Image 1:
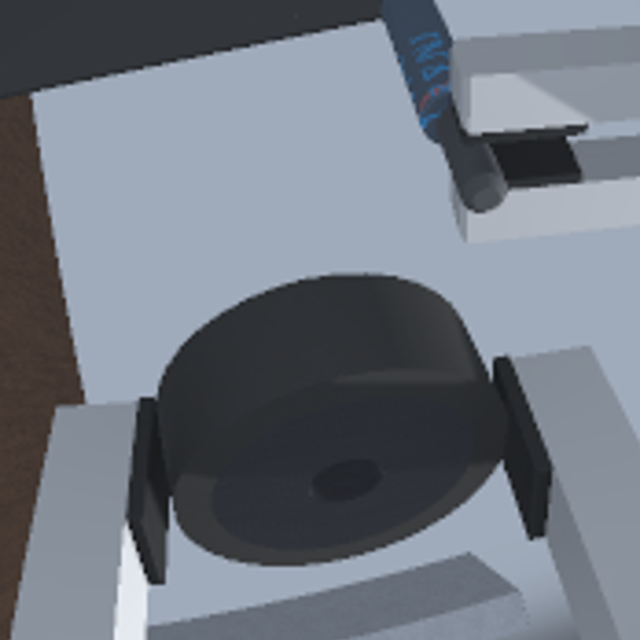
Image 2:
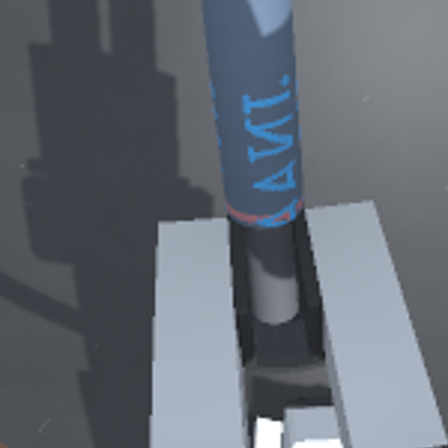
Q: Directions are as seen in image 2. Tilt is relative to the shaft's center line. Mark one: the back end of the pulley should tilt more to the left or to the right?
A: left

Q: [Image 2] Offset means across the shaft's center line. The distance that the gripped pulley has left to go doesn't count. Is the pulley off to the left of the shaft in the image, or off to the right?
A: It's off to the right.

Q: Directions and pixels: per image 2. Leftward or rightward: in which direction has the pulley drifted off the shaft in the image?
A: Rightward

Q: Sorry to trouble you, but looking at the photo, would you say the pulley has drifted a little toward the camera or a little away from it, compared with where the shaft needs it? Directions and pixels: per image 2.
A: away

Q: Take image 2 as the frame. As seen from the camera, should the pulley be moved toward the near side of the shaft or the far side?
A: near

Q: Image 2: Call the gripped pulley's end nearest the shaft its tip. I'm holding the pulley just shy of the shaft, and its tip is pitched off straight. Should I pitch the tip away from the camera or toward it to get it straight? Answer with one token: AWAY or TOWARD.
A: TOWARD

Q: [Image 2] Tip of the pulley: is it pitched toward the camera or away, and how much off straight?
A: Away, 8°
